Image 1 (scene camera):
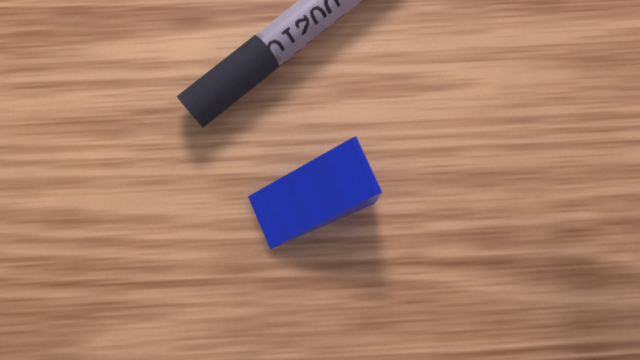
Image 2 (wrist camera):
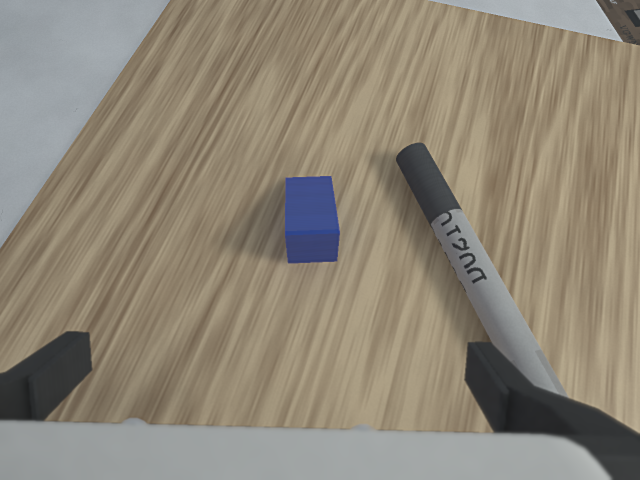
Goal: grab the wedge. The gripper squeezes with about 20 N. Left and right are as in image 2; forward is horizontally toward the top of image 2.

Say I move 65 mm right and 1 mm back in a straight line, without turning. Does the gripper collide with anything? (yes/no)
no
